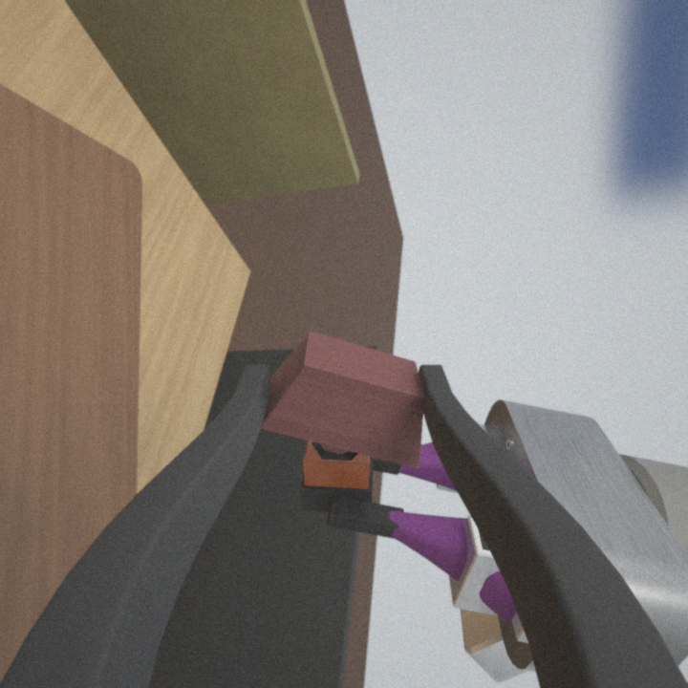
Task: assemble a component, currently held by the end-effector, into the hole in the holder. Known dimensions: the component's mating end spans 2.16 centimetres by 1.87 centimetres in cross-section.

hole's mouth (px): (338, 443)
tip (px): (332, 442)
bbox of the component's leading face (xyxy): [318, 432, 346, 453]
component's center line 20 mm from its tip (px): (350, 398)
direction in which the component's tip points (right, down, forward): [-0.31, 0.83, 0.46]
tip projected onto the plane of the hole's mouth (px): (332, 472)
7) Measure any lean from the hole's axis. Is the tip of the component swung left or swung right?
It's swung left.
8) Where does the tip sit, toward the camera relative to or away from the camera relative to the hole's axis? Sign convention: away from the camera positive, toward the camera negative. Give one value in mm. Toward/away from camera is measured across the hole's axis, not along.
-16.2
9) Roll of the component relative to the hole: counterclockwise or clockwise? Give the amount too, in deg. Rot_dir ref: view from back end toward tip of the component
counterclockwise, 4°
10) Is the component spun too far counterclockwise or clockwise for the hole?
Counterclockwise
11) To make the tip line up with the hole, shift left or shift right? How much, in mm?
right, 2.4 mm
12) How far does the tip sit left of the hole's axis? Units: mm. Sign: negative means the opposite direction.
2.4
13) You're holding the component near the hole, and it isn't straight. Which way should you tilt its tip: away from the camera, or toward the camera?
toward
